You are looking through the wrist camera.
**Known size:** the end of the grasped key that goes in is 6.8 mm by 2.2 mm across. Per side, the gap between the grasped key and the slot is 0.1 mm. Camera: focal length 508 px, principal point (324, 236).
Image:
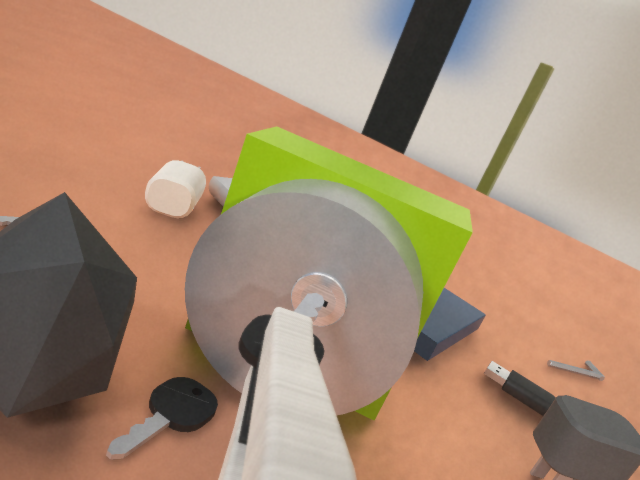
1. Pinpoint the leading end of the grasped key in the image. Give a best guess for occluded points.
(318, 297)
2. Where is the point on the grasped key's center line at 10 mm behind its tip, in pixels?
(309, 309)
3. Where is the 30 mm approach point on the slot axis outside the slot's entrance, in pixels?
(293, 340)
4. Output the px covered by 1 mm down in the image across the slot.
2.6
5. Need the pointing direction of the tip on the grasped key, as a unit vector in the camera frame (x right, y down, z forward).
[0.28, -0.30, 0.91]
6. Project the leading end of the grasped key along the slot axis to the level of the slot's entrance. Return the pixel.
(322, 289)
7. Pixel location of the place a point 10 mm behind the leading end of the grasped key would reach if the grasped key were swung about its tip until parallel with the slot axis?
(310, 309)
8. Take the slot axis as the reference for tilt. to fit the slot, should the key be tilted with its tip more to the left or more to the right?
left
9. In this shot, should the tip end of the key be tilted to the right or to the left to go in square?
It should be tilted to the left.
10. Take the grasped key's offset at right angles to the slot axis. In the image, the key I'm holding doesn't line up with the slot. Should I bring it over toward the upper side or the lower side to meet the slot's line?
lower
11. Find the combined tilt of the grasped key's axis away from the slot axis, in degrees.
3
